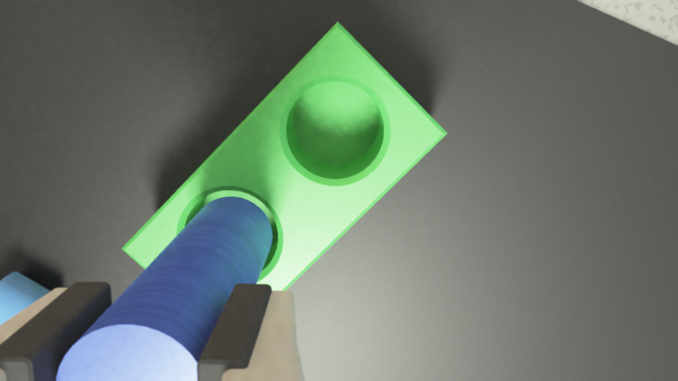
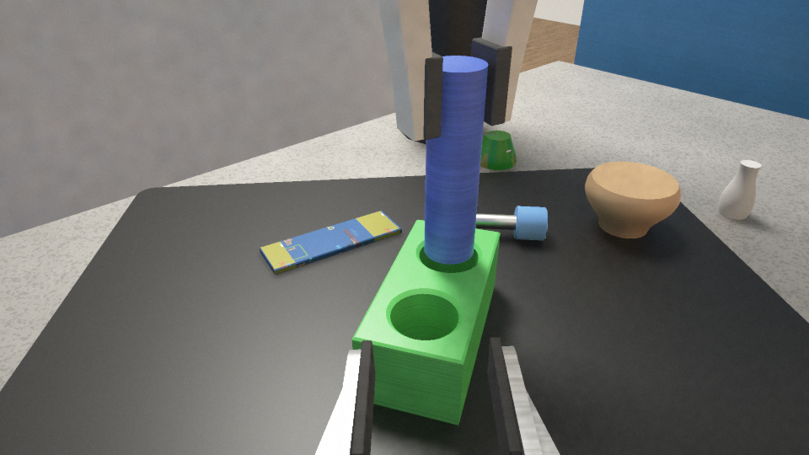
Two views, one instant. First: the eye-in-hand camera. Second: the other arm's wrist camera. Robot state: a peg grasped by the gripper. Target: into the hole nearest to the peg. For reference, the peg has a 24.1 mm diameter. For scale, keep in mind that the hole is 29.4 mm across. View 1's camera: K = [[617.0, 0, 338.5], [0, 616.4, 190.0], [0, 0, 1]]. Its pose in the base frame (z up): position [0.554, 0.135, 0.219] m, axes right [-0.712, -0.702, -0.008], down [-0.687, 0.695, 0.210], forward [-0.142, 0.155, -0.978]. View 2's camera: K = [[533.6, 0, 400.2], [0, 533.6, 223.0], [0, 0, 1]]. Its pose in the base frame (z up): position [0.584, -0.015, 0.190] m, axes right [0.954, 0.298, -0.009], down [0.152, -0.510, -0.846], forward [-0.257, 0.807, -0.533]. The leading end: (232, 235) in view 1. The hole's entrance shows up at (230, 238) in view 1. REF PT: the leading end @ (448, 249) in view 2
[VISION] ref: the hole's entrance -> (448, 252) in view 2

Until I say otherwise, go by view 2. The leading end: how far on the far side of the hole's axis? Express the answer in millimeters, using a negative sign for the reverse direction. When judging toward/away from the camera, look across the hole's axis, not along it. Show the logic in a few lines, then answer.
View 2: leading end at (448, 249), hole at (448, 252)
View 1: leading end at (232, 235), hole at (230, 238)
Let g be the gap along the axis, d the offset away from view 2's camera, and s the offset to the right in view 2
s ≈ -0.1 mm
In view 2 it looks 1.6 mm out along the axis: 0.82 g + 0.58 d = 1.6
In view 1 it looks -1.1 mm out along the axis: 0.33 g + 0.94 d - 0.01 s = -1.1
Solving: g = 3.7 mm, d = -2.5 mm
=> -2.5
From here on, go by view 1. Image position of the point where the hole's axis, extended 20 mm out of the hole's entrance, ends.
(216, 258)
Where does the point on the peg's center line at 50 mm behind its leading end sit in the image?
(192, 298)
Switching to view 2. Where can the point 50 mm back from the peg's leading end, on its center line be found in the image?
(453, 155)
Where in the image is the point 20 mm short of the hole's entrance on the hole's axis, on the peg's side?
(450, 218)
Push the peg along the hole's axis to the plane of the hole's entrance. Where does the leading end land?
(448, 255)
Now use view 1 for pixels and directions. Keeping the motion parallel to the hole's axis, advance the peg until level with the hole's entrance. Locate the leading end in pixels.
(234, 231)
